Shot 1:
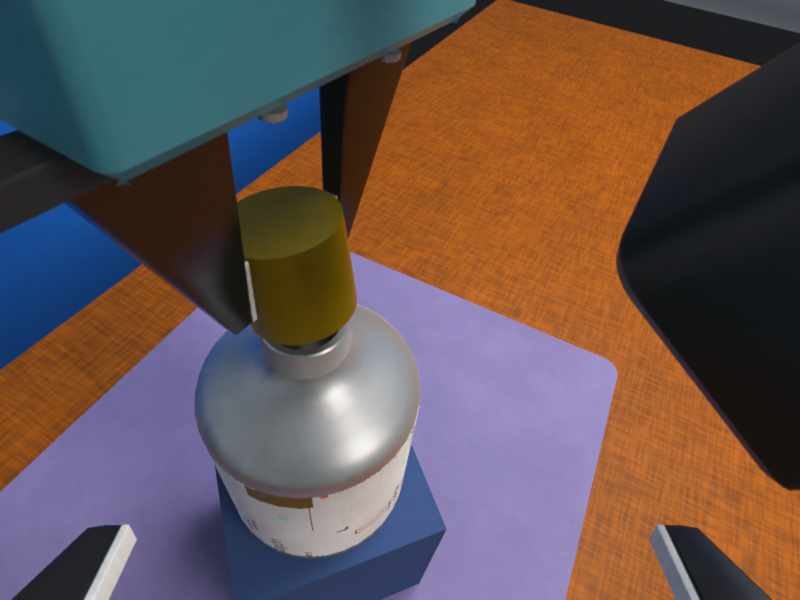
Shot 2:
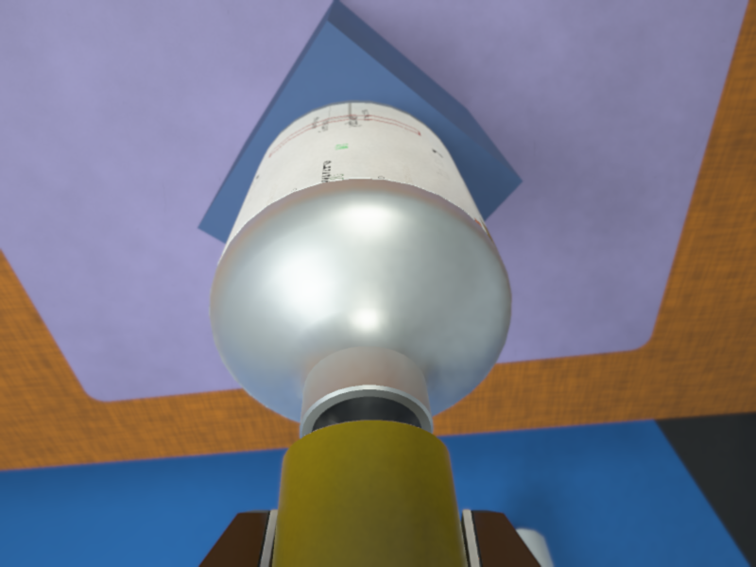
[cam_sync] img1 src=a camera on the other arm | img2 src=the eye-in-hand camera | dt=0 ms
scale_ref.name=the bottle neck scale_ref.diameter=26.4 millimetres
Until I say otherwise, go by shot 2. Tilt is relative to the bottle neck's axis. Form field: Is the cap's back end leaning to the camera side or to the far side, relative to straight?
The back end leans 10° to the far side.
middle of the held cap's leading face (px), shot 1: (303, 304)
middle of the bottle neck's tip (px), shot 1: (304, 319)
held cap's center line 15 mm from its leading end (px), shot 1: (291, 263)
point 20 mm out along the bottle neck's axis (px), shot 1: (299, 271)
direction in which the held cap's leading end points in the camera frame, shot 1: [0.06, 0.72, 0.69]
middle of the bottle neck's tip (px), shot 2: (366, 435)
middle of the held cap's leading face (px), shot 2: (366, 463)
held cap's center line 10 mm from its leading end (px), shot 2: (368, 519)
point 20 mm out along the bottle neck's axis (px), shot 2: (370, 535)
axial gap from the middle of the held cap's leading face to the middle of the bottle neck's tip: 6 mm
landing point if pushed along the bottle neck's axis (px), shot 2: (365, 435)
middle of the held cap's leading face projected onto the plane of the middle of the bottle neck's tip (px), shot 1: (304, 319)
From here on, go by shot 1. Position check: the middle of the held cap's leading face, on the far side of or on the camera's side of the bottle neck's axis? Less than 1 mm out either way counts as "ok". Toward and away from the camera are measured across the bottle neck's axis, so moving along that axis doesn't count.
ok
